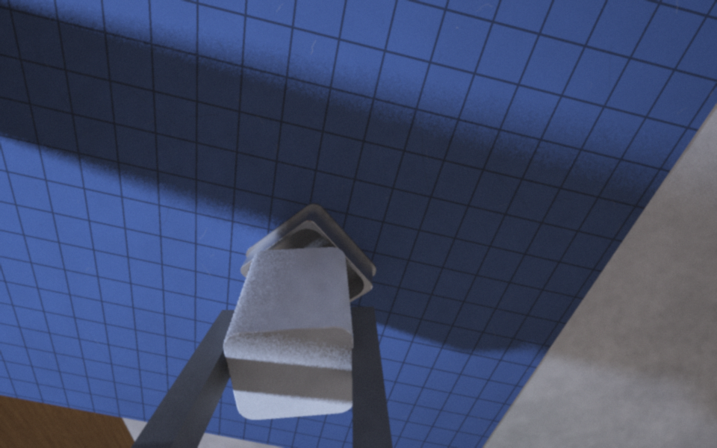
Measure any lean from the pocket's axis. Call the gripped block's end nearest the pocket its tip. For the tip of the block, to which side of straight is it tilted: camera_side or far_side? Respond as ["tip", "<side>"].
["tip", "far_side"]

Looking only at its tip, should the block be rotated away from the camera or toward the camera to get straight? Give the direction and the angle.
Toward the camera, 4.3°

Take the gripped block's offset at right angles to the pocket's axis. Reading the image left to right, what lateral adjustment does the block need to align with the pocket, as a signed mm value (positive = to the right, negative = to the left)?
+1.0 mm

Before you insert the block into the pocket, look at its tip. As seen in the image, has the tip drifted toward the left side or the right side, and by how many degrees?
The left side, 6.9 degrees
